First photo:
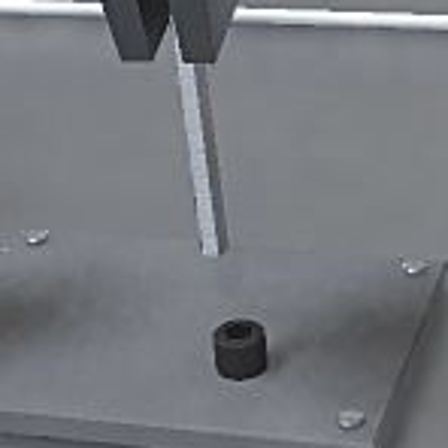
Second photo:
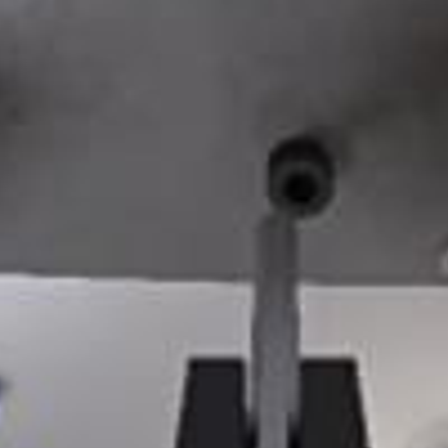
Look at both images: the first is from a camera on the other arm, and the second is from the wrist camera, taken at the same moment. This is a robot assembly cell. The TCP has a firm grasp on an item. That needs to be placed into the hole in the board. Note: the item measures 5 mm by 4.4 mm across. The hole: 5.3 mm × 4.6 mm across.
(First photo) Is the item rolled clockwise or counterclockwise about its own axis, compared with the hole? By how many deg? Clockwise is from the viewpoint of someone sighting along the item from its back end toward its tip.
Hard to tell from this view: probably between 25.0 deg clockwise and 6.0 deg counterclockwise. I'd look again from closer, or from another side.
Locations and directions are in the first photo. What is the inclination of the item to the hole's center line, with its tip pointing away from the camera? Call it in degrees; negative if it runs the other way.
-0.1
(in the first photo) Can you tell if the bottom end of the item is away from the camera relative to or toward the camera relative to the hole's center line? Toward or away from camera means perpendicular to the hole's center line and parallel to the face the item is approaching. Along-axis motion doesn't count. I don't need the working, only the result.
away
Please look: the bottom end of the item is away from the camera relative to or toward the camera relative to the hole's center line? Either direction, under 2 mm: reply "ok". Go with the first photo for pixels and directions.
away
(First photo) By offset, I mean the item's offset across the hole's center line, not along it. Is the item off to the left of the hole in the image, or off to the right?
It's off to the left.
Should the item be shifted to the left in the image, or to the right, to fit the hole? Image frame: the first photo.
It should be shifted to the right.
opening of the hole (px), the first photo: x=238, y=331
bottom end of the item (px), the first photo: x=215, y=250
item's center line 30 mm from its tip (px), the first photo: x=193, y=87
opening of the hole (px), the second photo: x=300, y=189
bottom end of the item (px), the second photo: x=277, y=226
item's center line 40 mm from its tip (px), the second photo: x=273, y=416
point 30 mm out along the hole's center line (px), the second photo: x=308, y=302
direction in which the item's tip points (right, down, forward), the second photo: [0.01, -0.36, 0.93]
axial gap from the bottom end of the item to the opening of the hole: 14.7 mm
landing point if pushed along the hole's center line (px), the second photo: x=275, y=176
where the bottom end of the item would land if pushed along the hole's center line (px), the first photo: x=223, y=324
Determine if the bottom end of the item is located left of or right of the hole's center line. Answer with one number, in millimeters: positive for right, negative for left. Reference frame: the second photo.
-3.2
